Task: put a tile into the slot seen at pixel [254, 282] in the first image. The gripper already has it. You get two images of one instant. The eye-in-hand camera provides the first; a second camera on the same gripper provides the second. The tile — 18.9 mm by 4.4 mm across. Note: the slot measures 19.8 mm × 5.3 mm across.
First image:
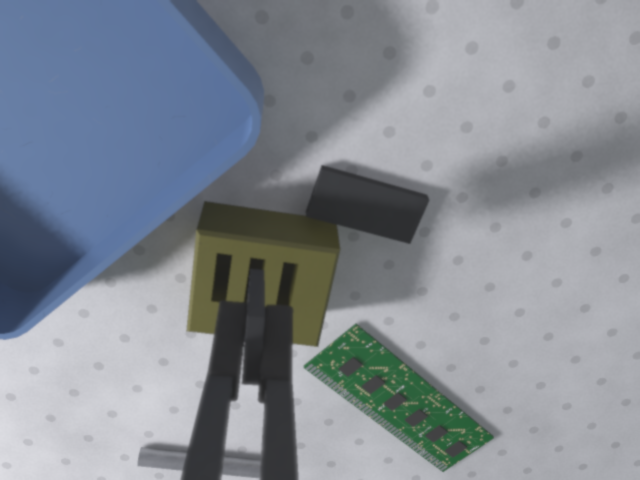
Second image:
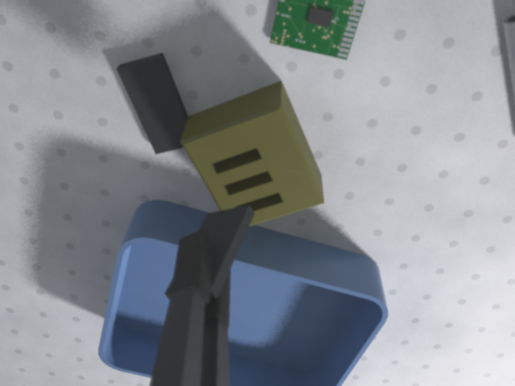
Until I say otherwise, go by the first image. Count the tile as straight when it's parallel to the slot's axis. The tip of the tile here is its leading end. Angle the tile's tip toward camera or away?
toward

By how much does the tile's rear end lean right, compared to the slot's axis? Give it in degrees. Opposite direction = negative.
1

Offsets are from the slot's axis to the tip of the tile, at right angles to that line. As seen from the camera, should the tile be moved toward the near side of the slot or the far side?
far

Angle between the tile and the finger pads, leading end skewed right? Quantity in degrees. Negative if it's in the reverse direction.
-1

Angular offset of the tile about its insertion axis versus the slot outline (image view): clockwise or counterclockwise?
counterclockwise

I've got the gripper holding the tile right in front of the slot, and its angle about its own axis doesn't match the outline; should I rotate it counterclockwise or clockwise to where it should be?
Rotate it 3° clockwise.
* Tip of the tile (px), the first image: (254, 298)
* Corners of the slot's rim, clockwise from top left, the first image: (250, 257), (265, 259), (258, 307), (243, 305)
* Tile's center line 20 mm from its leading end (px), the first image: (254, 321)
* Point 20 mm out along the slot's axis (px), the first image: (251, 317)
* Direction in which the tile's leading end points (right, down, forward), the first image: [-0.09, -0.24, 0.97]
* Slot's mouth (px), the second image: (248, 183)
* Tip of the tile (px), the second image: (231, 212)
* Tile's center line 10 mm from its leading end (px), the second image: (222, 231)
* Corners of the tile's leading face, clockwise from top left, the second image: (208, 212), (249, 204), (255, 213), (213, 221)
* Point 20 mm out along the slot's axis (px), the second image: (244, 213)
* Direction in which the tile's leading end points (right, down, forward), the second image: [0.29, -0.63, 0.72]
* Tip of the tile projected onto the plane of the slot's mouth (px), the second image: (235, 186)
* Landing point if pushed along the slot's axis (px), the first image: (257, 269)
